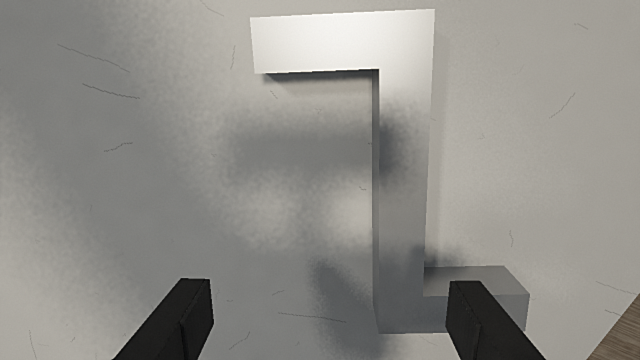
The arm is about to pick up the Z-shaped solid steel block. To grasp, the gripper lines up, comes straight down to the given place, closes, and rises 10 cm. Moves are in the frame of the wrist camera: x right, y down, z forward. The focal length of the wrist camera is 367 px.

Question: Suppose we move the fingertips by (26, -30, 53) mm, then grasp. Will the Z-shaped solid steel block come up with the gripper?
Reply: Yes

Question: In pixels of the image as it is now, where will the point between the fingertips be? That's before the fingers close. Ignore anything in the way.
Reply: (382, 197)

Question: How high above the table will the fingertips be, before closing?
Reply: 18 mm

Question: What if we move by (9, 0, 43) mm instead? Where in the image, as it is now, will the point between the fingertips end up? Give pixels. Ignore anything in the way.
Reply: (347, 268)

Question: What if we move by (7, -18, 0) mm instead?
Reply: (350, 243)
